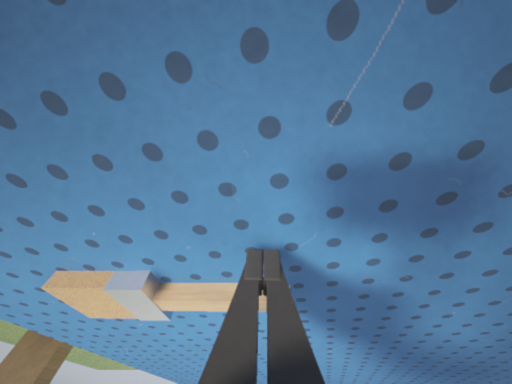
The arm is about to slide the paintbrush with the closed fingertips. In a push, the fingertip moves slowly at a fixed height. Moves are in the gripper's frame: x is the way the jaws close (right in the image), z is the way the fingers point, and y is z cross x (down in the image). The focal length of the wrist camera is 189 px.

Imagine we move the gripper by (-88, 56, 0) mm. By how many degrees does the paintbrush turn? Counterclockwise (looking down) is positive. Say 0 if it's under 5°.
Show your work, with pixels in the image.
The push goes from (263, 258) to (146, 297).
In the image, it goes mostly left.
The center of mass is at (154, 297).
The push's line passes through the center of mass.
Pushing left, through the center of mass, slides it with almost no turn.
Answer: 0

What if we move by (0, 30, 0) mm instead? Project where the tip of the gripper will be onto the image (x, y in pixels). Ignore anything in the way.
(263, 284)

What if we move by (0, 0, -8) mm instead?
(263, 272)
